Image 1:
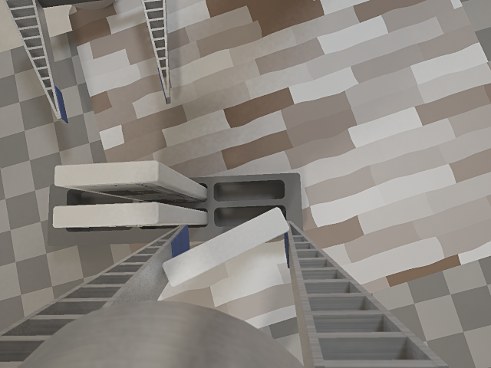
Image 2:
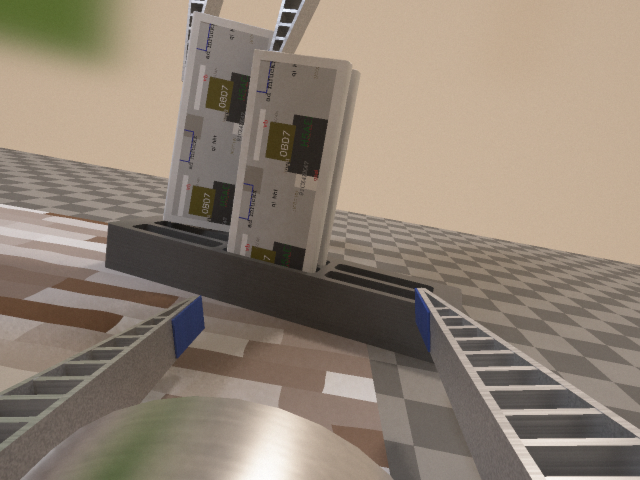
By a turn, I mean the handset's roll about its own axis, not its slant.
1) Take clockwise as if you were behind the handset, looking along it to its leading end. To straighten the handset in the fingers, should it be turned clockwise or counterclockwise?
clockwise

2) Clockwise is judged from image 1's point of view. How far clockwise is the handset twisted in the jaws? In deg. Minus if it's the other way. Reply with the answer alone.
-24

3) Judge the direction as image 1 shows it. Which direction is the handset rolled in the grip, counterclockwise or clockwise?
counterclockwise

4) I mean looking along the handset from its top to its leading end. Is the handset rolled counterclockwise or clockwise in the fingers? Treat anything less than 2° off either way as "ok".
counterclockwise
